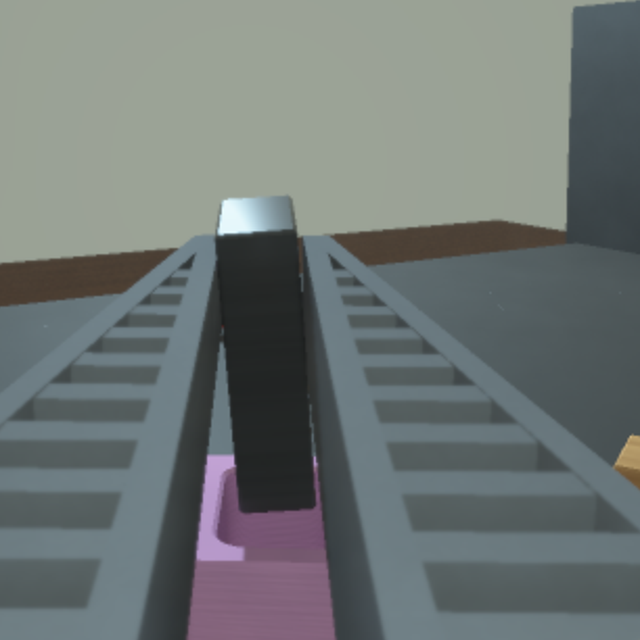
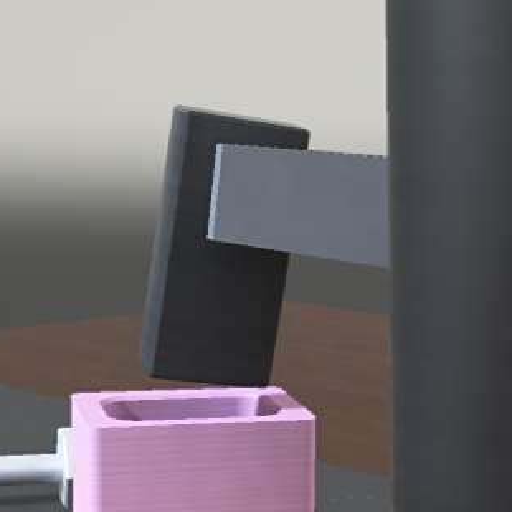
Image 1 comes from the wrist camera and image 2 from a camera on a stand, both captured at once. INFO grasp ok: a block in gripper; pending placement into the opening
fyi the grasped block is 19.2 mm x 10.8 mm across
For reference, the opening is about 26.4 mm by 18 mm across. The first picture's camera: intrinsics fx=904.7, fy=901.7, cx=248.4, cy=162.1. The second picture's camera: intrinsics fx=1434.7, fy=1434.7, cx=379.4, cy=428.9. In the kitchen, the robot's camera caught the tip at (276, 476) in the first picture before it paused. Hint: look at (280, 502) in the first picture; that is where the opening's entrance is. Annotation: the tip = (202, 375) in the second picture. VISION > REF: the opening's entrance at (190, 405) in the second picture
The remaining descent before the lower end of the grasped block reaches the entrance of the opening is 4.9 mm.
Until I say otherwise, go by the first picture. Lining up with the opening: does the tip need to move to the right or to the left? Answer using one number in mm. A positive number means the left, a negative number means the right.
-1

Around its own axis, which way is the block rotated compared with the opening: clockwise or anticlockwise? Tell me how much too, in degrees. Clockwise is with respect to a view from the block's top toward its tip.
Anticlockwise, 1°
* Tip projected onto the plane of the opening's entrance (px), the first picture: (276, 507)
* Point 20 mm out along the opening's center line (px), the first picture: (281, 372)
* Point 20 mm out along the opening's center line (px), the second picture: (190, 279)
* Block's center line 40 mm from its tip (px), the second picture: (241, 120)
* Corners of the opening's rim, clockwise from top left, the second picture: (99, 397), (259, 392), (285, 414), (113, 421)
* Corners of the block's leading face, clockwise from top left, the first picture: (244, 446), (306, 442), (312, 509), (243, 513)
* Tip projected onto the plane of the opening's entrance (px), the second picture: (202, 406)
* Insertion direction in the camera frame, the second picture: [-0.03, 0.98, 0.22]

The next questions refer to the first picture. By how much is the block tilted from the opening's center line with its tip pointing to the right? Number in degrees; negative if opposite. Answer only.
+4

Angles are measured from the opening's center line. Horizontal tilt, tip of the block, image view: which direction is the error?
Right
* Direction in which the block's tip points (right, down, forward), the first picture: [0.08, 0.98, 0.21]

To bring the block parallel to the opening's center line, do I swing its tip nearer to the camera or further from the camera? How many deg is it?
Nearer, 8°

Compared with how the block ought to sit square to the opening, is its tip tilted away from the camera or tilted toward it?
Away from the camera
